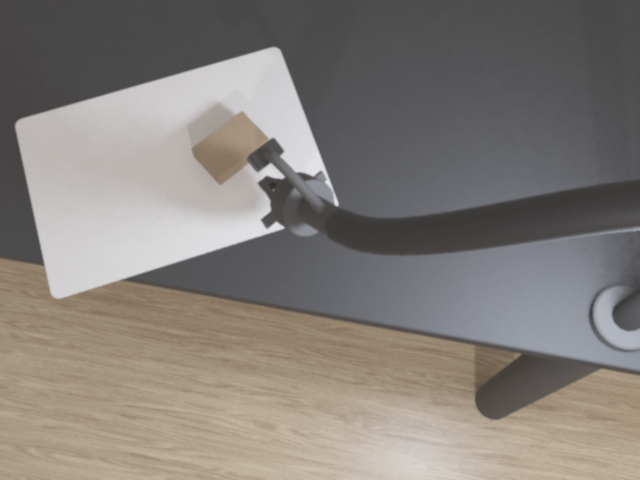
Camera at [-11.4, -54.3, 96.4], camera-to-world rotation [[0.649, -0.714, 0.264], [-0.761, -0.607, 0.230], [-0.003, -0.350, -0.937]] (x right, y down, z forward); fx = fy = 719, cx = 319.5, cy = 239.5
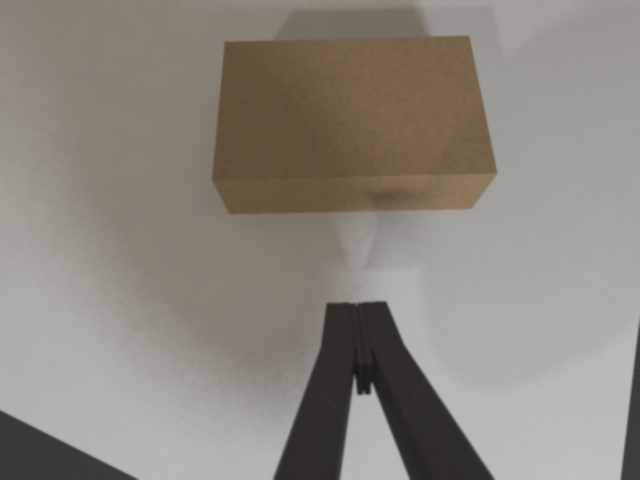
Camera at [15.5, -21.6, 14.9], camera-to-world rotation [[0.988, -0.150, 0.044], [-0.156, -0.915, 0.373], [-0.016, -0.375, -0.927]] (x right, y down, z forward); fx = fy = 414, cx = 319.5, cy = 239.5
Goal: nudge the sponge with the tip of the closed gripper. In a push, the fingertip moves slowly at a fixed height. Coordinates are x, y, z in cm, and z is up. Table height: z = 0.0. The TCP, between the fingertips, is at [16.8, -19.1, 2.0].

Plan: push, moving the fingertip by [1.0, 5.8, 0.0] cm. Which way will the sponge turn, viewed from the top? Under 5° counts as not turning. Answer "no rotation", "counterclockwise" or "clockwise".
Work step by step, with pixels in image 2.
The push goes from [356, 317] to [353, 156].
In image 2, it goes mostly up.
The center of mass is at [348, 125]. Projected to the push's height, it's at [349, 114].
The push's line passes through the center of mass.
Pushing up, through the center of mass, slides it with almost no turn.
Answer: no rotation

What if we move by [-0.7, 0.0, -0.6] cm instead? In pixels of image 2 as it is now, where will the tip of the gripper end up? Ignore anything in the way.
[334, 324]
